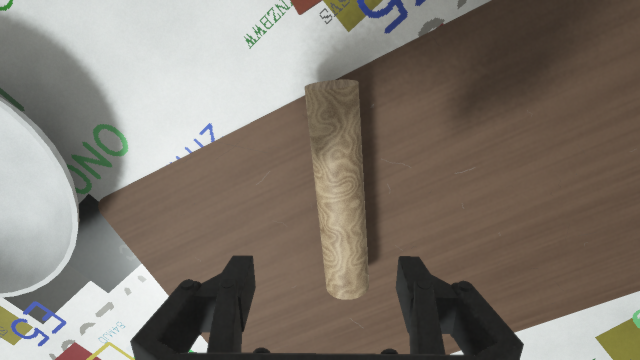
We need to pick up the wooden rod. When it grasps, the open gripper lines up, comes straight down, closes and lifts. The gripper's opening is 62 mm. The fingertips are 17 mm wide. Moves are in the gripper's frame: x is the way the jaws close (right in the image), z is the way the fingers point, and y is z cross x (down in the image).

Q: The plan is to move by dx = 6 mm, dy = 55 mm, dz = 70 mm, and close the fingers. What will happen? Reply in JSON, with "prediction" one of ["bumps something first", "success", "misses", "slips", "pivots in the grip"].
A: {"prediction": "success"}
